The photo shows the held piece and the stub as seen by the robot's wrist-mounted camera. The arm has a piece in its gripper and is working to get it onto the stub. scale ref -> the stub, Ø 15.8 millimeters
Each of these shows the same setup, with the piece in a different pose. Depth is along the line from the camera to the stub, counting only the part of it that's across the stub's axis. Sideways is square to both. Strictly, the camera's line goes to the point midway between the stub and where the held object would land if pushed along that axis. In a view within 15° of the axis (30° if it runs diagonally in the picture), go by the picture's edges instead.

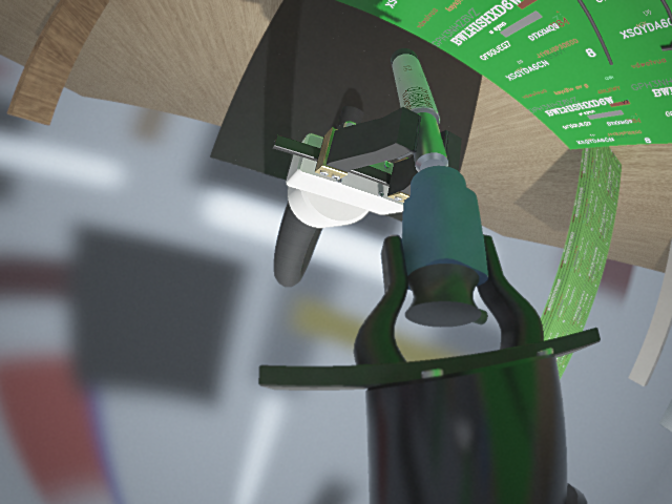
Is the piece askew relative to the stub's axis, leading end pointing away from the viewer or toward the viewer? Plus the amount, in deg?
6 degrees away

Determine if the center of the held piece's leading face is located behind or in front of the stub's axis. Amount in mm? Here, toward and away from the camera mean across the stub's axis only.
2.4 mm in front

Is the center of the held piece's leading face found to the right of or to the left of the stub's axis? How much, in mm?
0.9 mm right

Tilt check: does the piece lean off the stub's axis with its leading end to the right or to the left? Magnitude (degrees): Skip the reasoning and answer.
4 degrees right
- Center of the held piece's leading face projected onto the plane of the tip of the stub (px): [433, 164]
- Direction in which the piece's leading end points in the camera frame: [0.16, -0.85, 0.50]

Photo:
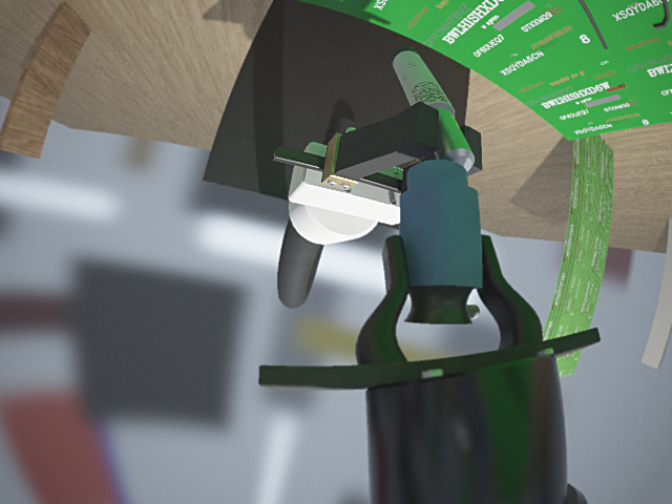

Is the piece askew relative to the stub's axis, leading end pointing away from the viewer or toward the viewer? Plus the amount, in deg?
14 degrees toward

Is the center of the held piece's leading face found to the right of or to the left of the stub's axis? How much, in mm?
9.7 mm left

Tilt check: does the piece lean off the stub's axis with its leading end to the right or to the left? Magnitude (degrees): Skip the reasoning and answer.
14 degrees right
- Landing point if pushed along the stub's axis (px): [434, 165]
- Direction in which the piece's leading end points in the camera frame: [0.06, -0.98, 0.18]

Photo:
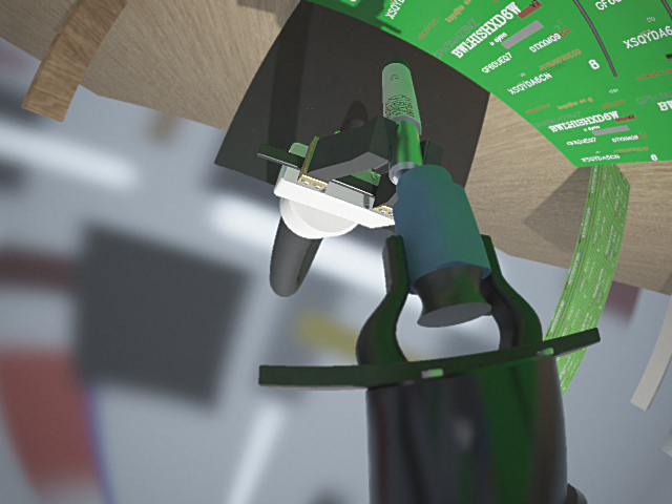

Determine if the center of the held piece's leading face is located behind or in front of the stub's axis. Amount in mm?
0.5 mm in front

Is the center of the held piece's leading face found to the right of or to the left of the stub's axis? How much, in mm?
7.2 mm right

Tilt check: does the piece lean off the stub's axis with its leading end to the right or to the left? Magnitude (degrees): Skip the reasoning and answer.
7 degrees left
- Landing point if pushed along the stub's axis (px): [422, 176]
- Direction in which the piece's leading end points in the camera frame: [-0.02, -0.86, 0.50]

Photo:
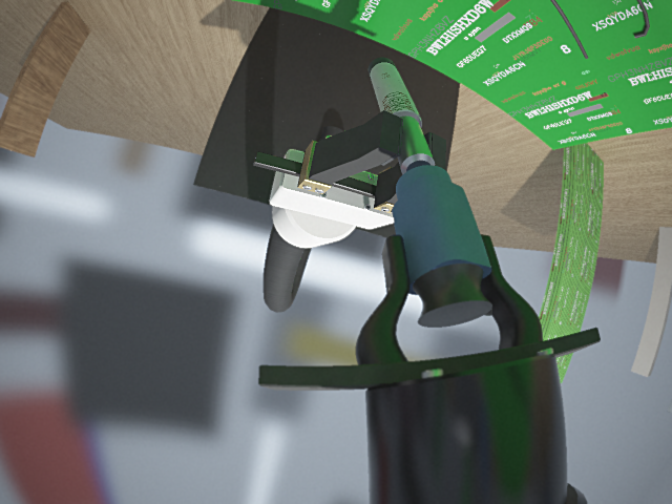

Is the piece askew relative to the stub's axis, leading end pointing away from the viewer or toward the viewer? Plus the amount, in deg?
0 degrees

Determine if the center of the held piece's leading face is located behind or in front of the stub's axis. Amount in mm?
0.4 mm behind

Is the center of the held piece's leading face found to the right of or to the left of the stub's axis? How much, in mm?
0.2 mm left

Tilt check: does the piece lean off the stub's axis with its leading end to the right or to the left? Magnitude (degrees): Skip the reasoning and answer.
0 degrees
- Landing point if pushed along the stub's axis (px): [418, 170]
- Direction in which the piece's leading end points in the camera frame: [-0.02, -0.85, 0.52]

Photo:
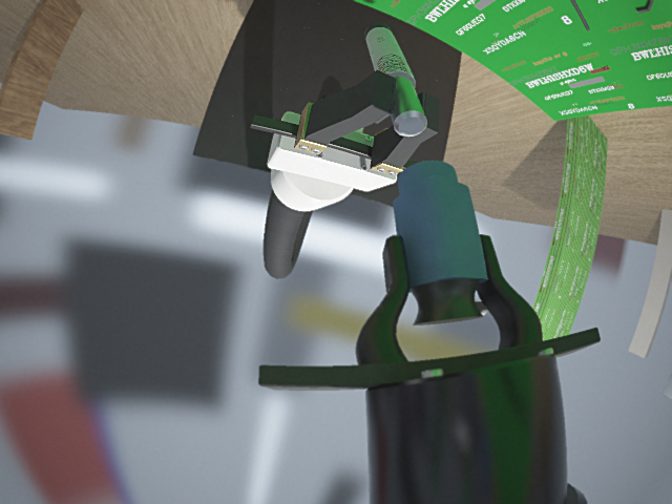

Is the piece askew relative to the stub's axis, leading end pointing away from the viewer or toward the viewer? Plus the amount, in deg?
7 degrees toward

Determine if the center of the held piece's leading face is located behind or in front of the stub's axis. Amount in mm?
4.3 mm behind

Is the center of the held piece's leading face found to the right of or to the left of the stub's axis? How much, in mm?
0.4 mm right

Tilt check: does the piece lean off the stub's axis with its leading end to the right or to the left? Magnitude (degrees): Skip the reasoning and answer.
3 degrees right
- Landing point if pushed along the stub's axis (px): [414, 133]
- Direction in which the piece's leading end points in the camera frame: [-0.03, -0.95, 0.31]

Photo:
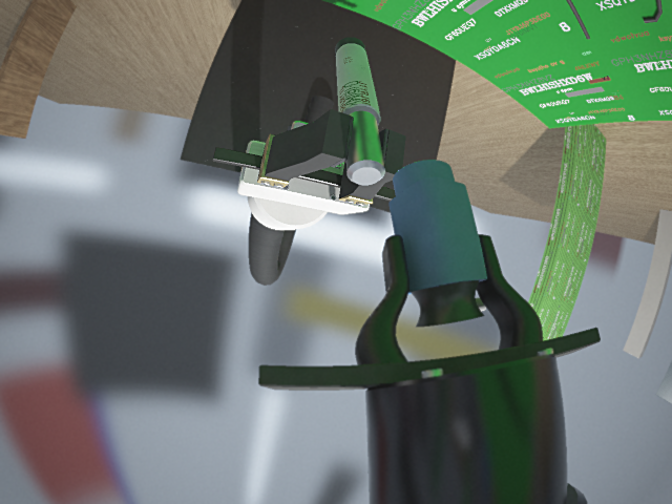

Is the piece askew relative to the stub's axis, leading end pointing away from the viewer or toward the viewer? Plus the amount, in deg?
11 degrees toward

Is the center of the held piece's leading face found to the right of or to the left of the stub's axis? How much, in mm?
22.3 mm right

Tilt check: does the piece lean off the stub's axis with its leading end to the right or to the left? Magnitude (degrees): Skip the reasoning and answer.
2 degrees left
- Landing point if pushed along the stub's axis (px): [420, 169]
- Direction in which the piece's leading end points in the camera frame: [-0.11, -0.96, 0.24]

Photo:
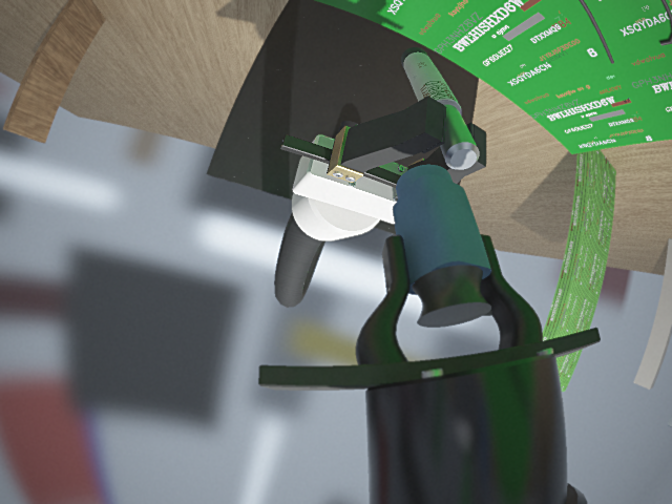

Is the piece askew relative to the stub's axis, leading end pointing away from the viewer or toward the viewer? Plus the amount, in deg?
2 degrees toward

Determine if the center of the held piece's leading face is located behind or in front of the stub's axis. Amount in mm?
1.1 mm behind

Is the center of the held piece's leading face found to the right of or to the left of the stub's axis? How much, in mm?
19.9 mm left

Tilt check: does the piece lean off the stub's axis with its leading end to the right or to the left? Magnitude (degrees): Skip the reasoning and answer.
2 degrees left
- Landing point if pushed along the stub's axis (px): [421, 174]
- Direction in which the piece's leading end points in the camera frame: [-0.02, -0.86, 0.50]

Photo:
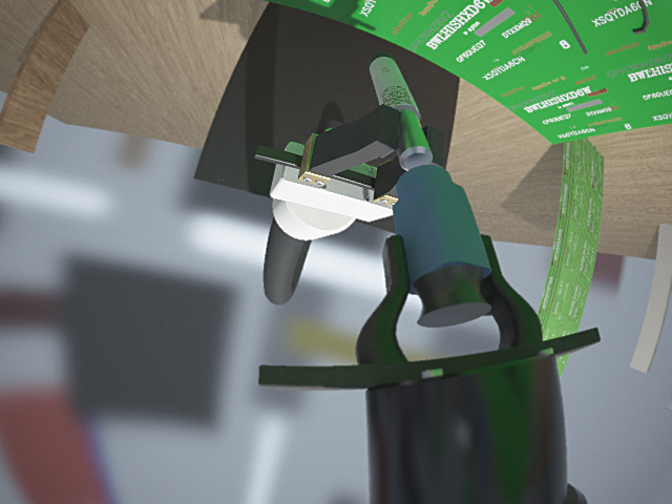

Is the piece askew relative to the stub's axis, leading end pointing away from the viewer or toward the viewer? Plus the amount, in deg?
0 degrees

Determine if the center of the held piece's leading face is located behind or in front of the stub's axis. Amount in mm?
0.0 mm

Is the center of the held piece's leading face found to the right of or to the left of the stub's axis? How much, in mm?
0.0 mm

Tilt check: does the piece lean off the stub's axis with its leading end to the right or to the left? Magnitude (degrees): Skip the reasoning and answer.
0 degrees
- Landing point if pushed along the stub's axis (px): [417, 162]
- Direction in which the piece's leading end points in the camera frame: [-0.02, -0.86, 0.50]
